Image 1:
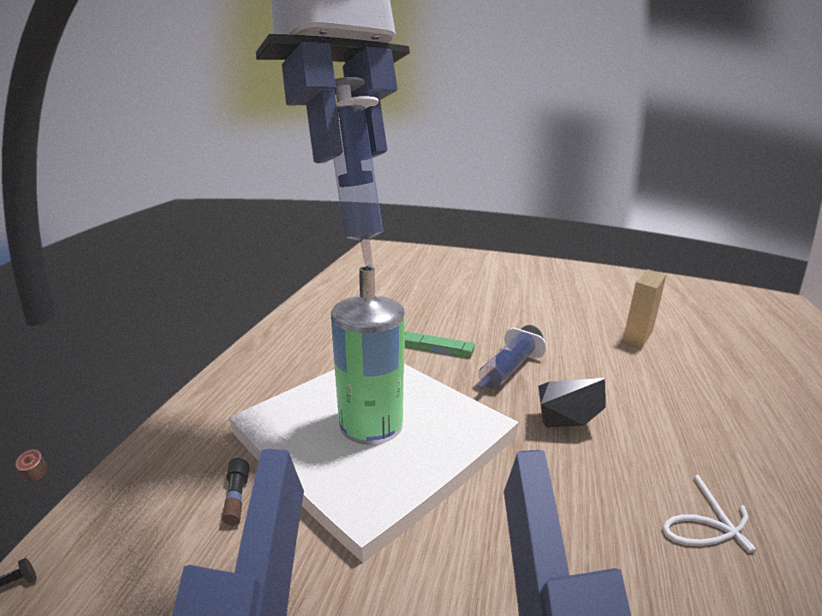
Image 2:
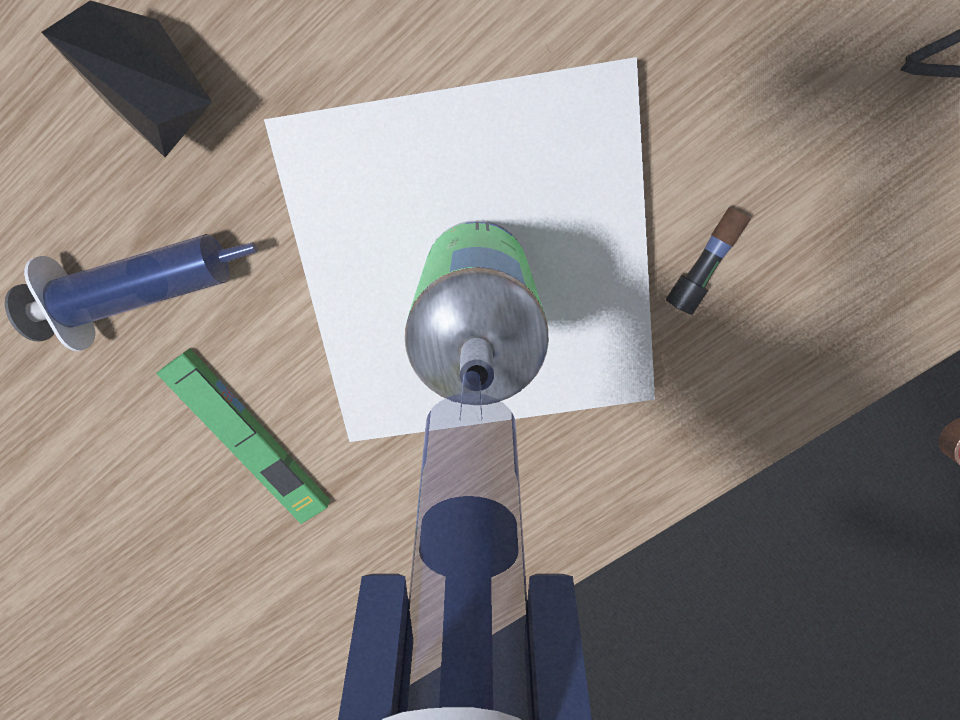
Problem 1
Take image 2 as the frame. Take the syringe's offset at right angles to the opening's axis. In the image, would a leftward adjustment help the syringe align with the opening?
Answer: No
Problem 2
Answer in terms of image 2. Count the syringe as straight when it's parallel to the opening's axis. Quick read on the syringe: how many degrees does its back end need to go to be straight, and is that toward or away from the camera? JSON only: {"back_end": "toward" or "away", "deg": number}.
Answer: {"back_end": "toward", "deg": 16.2}
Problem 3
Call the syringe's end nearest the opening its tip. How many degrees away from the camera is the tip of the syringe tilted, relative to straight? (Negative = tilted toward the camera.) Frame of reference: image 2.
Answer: -16.2°
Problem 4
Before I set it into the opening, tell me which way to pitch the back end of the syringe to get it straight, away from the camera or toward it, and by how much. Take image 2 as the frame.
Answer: Toward the camera by 16.2°
